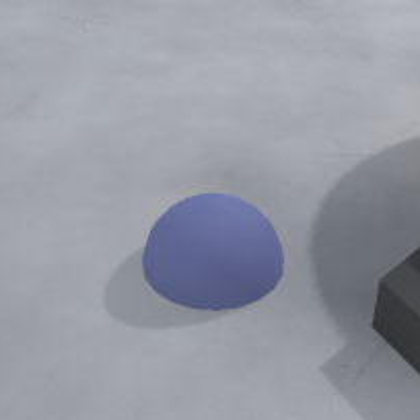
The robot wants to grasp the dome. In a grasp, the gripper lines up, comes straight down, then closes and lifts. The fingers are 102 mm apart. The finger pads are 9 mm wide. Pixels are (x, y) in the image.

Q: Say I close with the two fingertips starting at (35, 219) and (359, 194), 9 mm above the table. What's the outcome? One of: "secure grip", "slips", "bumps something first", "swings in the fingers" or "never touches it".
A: slips
